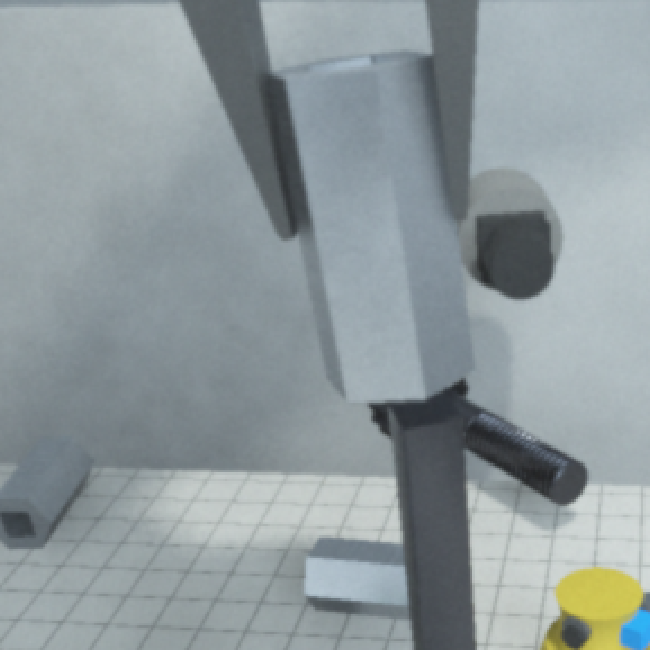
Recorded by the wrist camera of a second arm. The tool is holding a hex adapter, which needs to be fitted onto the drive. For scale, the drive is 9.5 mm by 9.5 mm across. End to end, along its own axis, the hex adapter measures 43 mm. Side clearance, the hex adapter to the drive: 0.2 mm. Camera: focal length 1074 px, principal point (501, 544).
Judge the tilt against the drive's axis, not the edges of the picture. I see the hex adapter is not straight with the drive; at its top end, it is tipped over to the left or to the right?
It is tipped to the left.

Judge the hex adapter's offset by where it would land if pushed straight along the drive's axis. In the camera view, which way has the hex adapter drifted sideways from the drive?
To the left

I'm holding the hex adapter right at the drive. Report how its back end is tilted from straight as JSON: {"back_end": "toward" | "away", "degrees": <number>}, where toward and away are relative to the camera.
{"back_end": "away", "degrees": 4}

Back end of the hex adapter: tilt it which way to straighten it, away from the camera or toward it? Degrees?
Toward the camera, 4°

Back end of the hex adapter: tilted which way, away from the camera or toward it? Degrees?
Away from the camera, 4°

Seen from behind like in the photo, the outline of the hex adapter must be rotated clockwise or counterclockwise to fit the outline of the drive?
clockwise

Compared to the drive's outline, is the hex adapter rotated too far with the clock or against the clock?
against
